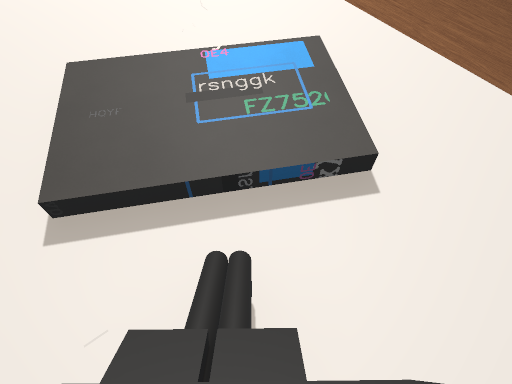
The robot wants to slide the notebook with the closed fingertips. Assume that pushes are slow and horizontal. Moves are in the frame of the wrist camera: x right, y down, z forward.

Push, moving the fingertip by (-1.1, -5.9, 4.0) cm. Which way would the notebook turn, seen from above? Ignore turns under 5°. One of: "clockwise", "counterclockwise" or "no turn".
no turn
